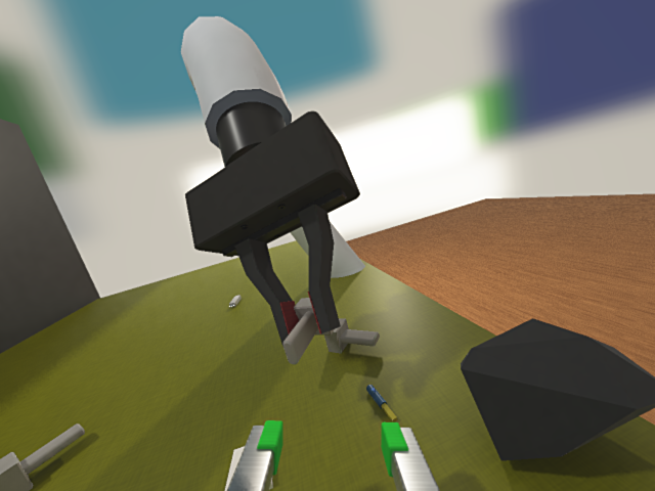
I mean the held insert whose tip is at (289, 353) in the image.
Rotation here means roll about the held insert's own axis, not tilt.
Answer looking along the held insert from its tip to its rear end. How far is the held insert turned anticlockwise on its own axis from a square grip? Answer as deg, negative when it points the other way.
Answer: -13.0
